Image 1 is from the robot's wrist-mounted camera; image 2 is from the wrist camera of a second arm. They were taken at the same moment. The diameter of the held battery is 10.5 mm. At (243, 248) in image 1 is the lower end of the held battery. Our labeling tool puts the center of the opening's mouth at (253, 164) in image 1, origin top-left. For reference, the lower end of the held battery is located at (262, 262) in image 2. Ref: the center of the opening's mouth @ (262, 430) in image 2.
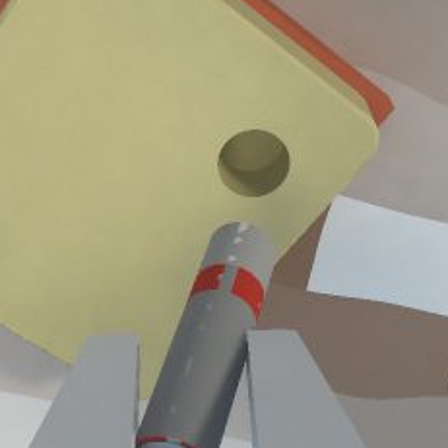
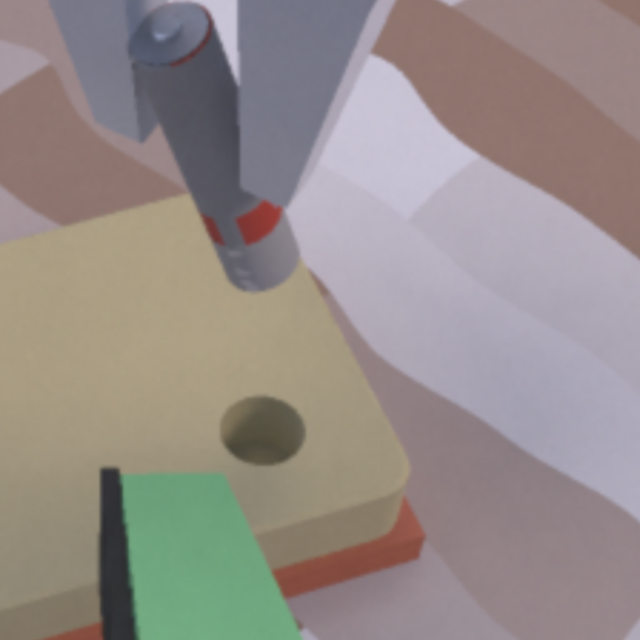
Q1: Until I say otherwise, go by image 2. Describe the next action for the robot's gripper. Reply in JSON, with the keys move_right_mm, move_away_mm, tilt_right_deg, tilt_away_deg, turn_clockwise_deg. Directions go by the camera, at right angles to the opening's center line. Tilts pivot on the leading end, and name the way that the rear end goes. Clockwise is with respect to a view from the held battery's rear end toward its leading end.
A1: {"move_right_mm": 3.0, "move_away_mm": -2.7, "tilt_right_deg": 18, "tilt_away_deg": 4, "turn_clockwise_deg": 0}
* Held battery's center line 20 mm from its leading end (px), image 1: (213, 336)
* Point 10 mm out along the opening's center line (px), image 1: (257, 186)
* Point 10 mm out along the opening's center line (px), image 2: (267, 391)
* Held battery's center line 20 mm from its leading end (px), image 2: (223, 167)
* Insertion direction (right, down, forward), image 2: [0.04, 0.51, 0.86]
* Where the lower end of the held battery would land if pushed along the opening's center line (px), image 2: (244, 414)
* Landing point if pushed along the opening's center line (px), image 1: (232, 158)

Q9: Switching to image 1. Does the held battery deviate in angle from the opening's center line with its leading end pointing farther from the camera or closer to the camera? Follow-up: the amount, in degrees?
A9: 9 degrees closer

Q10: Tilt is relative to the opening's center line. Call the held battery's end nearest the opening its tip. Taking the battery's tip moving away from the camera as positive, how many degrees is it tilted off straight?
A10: -9°
